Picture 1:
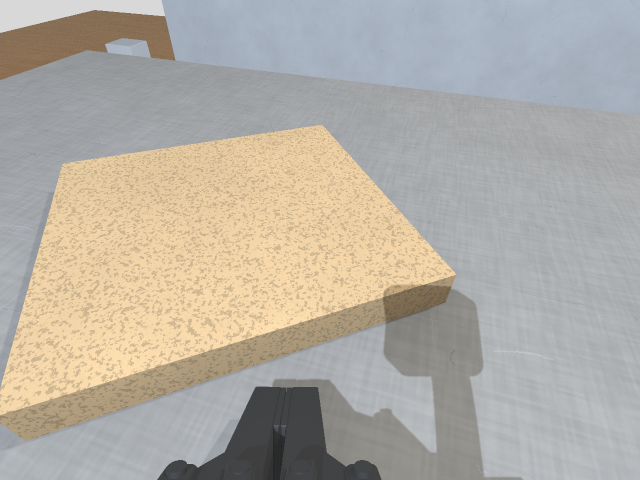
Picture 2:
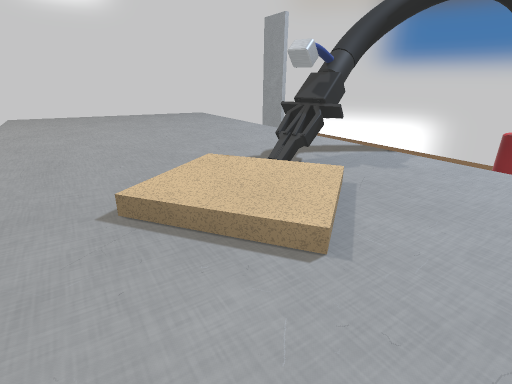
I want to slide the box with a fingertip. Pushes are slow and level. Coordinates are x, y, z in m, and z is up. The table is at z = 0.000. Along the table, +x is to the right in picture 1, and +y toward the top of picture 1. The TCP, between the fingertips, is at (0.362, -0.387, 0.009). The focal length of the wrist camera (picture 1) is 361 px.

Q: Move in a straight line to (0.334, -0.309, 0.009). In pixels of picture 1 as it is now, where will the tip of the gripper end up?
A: (244, 261)

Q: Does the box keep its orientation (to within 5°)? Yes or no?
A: Yes
